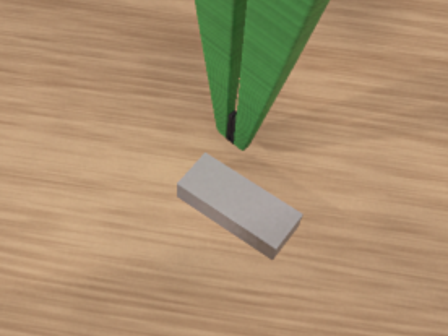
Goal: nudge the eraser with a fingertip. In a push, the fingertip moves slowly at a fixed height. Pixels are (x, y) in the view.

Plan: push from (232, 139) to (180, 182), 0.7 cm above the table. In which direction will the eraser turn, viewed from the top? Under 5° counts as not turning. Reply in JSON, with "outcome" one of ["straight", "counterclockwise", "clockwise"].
{"outcome": "counterclockwise"}
